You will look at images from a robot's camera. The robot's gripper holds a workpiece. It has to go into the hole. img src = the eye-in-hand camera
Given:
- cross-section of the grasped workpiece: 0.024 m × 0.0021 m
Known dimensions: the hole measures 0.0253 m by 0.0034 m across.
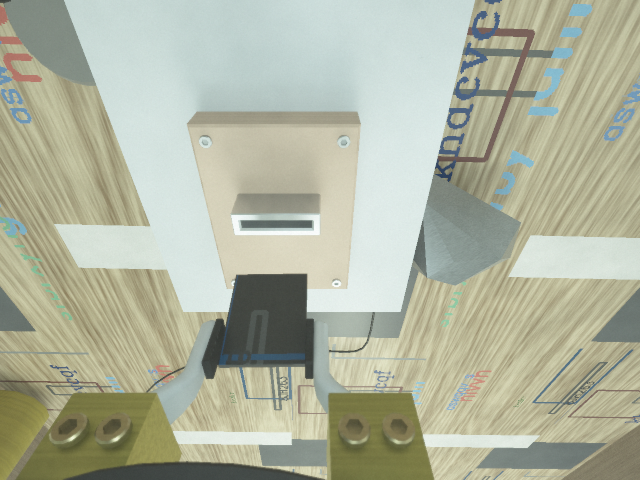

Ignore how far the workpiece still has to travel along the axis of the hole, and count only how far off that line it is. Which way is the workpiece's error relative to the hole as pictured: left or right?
Right

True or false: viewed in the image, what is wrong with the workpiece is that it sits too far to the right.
True

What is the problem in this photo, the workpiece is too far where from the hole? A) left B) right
B

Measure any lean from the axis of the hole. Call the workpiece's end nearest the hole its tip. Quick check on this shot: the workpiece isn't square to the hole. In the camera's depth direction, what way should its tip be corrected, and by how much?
Away from the camera, 6.2°

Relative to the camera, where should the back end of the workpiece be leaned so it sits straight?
Toward the camera

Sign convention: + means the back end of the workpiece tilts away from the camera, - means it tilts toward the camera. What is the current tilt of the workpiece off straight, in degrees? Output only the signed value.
+6.2

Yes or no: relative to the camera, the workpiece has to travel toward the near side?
Yes

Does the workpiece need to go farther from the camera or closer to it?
Closer to the camera, by 9.7 mm.

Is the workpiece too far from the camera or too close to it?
Too far from the camera, by 9.7 mm.
